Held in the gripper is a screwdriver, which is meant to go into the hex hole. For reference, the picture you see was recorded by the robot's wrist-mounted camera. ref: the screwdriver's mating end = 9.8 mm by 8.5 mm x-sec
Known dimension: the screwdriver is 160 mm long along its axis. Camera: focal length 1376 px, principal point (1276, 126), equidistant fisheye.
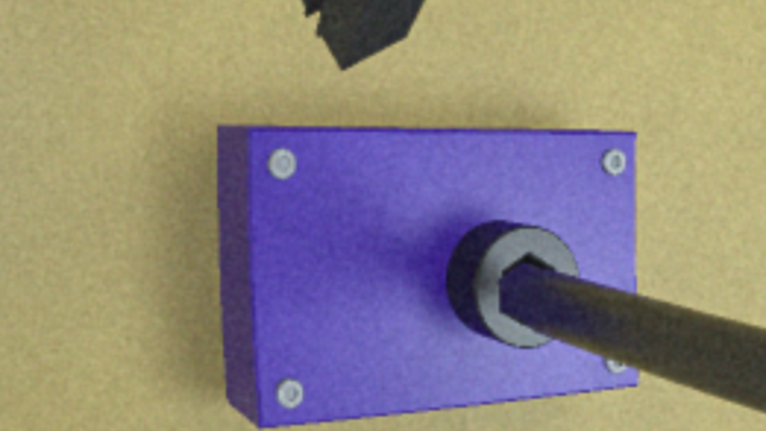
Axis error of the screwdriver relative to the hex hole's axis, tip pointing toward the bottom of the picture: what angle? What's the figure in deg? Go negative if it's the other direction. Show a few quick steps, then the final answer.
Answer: Tip at (520, 293)
50 mm back along its center line: (686, 346)
If it were straight, that would be at (686, 337)
The difference has a component of 9.1 px toward the bottom of the picture
At about 7.83 px/mm, that's 9.1 / 7.83 = 1.2 mm
Its back end leans asin(1.2 / 50) = 1° that way, so its tip points toward the top of the picture
Answer: -1

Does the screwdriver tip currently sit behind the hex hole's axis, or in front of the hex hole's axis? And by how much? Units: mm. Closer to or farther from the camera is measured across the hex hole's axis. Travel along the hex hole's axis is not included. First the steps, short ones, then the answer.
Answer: Tip at (520, 293), hex hole at (529, 287)
Gap along the axis ≈ 8.8 mm
Pushed straight in, it lands at (498, 287)
Its miss has a component of 30.5 px toward the viewer
Scale that way ≈ 5.38 px/mm
Offset = 30.5 / 5.38 = 5.7 mm
Answer: 5.7 mm in front
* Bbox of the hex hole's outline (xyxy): [504, 257, 553, 318]
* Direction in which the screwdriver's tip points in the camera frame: [-0.84, -0.04, 0.55]
